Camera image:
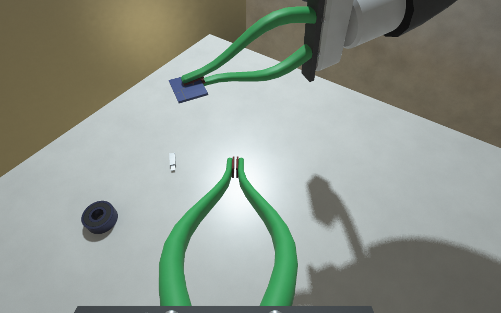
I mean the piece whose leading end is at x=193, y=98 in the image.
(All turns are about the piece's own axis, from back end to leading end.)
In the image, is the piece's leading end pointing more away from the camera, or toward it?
Toward
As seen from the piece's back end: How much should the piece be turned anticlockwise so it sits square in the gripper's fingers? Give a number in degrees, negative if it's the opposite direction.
-6
